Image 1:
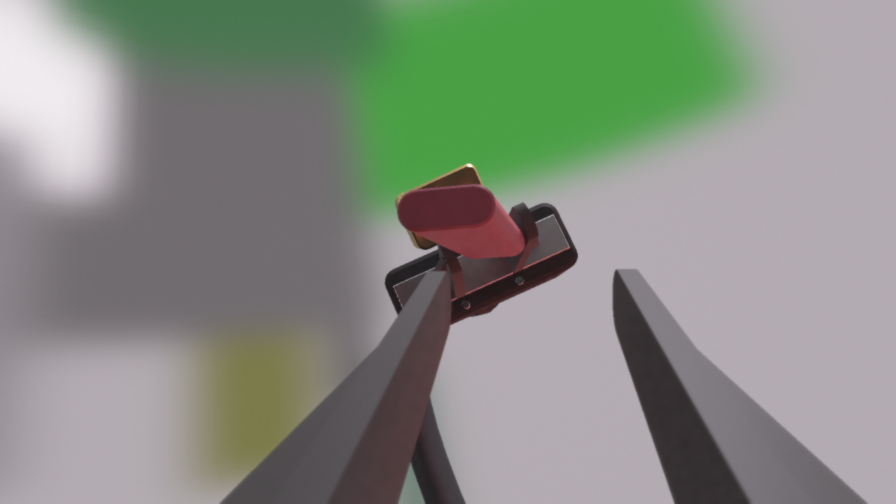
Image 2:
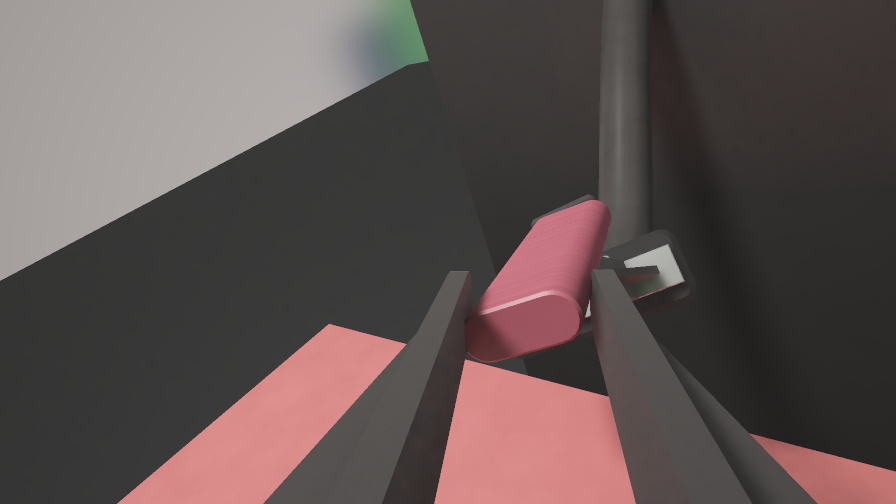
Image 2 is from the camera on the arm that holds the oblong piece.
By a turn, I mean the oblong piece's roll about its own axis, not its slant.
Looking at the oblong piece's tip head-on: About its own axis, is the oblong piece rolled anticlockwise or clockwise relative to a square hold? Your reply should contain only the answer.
Clockwise
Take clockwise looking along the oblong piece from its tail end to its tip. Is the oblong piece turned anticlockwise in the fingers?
Yes
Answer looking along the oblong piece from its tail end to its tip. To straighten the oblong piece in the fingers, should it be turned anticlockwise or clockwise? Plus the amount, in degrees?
22° clockwise
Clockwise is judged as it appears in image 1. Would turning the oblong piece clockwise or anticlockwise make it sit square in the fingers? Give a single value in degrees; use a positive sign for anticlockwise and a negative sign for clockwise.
+22
